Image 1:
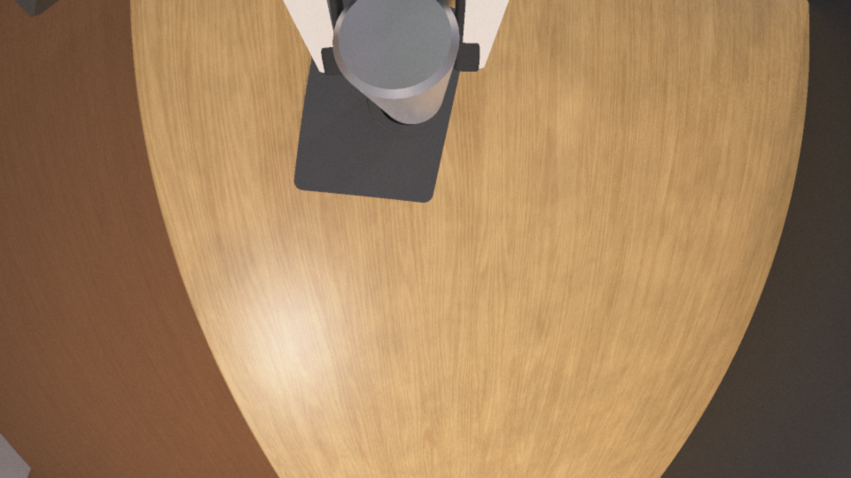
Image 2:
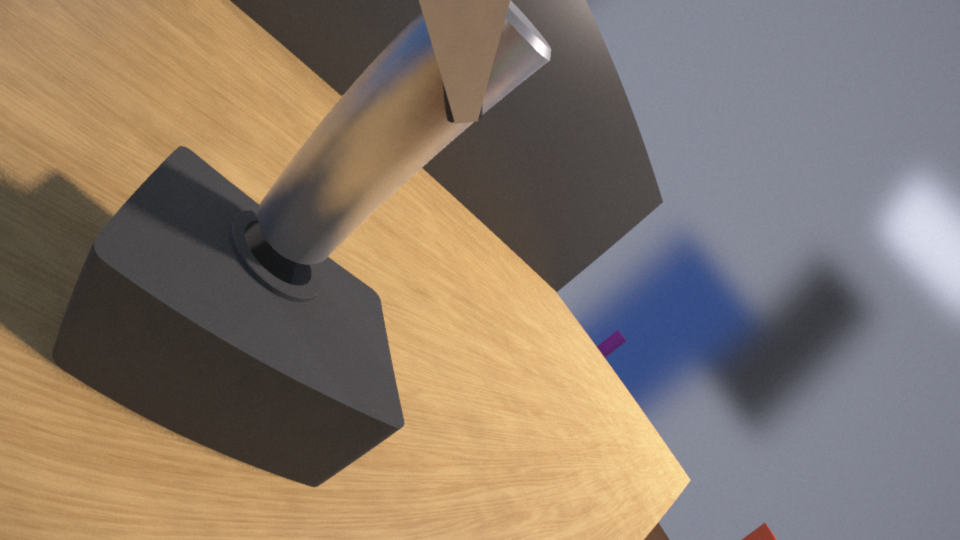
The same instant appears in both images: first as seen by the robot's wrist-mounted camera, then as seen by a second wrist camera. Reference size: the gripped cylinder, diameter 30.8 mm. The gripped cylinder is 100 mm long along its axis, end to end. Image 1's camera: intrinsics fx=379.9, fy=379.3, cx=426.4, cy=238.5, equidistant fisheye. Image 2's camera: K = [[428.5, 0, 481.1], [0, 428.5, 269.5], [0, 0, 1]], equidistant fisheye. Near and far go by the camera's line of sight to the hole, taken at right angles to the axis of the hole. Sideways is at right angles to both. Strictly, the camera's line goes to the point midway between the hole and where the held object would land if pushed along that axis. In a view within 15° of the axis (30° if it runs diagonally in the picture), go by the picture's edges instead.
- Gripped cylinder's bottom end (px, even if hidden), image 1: (412, 93)
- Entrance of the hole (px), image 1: (407, 96)
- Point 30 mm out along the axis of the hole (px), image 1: (423, 98)
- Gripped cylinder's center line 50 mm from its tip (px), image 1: (406, 74)
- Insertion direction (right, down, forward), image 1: [-0.29, -0.39, 0.87]
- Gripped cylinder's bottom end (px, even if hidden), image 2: (294, 228)
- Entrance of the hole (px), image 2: (279, 251)
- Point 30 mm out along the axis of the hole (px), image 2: (332, 193)
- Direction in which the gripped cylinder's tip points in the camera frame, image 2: [-0.73, 0.49, 0.48]
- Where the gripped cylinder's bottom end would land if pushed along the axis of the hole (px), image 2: (275, 250)
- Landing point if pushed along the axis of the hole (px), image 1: (406, 93)

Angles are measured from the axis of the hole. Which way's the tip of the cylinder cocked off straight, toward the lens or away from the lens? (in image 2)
Away

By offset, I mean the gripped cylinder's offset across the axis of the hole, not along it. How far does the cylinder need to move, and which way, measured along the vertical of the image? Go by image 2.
1.3 mm toward the bottom

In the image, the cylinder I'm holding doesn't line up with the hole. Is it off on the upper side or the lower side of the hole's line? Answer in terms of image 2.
upper

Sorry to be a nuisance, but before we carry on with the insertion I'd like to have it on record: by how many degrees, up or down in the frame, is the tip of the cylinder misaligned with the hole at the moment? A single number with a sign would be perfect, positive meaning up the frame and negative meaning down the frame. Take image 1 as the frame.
-10°

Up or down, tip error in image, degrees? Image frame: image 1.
Down 10°
